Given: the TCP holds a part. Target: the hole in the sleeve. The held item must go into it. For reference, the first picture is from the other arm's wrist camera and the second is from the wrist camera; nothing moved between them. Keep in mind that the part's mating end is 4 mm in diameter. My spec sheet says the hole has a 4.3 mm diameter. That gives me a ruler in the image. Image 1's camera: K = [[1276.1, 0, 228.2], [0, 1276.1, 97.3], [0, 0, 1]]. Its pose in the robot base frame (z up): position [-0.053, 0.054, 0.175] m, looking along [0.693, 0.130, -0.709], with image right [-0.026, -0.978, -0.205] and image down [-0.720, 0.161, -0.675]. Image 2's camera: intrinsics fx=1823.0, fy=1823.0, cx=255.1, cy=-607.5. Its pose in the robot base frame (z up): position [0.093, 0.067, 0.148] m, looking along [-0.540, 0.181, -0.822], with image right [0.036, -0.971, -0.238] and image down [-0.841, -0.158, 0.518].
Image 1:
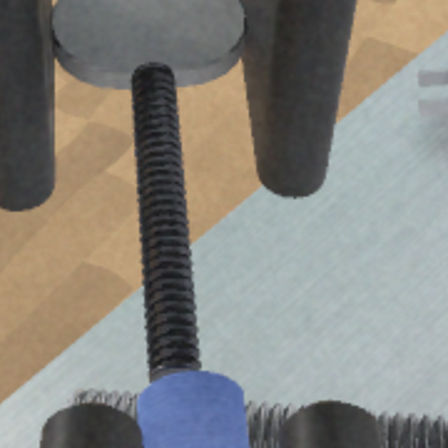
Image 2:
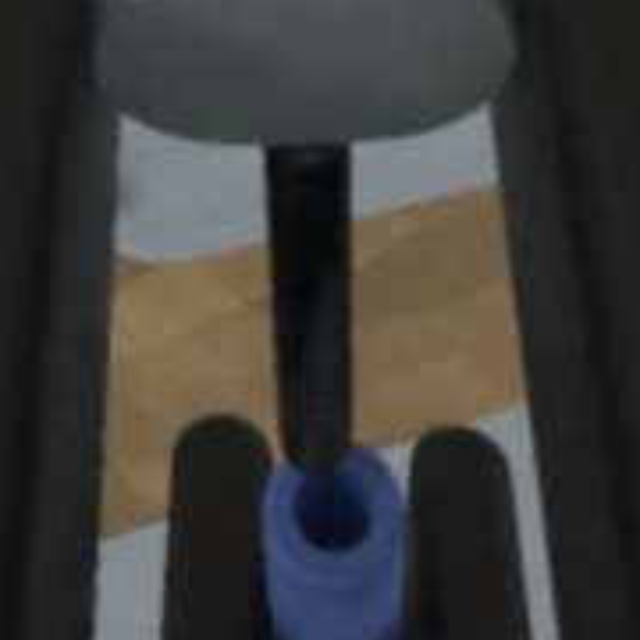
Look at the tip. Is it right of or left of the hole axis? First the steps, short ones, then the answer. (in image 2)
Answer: Tip at (315, 438), hole at (333, 507)
Gap along the axis ≈ 2.4 mm
Pushed straight in, it lands at (316, 460)
Its miss has a component of 16.0 px left
Scale that way ≈ 19.01 px/mm
Offset = 16.0 / 19.01 = 0.8 mm
Answer: left
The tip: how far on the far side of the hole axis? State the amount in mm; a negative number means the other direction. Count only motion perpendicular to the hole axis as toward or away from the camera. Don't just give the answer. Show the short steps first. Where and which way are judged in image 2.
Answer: Image 2: tip at (315, 438), hole at (333, 507)
Image 1: tip at (175, 380), hole at (190, 394)
Let g be the gap along the axis, d the offset away from image 2's camera, and s the offset to the right in image 2
s ≈ -0.8 mm
In image 2 it looks 3.1 mm out along the axis: 0.38 g + 0.92 d + 0.01 s = 3.1
In image 1 it looks 1.1 mm out along the axis: 0.89 g - 0.46 d - 0.02 s = 1.1
Solving: g = 2.4 mm, d = 2.4 mm
Answer: 2.4
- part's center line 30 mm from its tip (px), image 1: (152, 69)
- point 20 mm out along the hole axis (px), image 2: (329, 310)
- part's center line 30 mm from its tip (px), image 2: (305, 107)
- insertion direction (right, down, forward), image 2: [0.03, 0.81, 0.59]
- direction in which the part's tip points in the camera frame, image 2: [0.03, 0.81, 0.59]
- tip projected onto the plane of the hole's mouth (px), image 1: (177, 410)
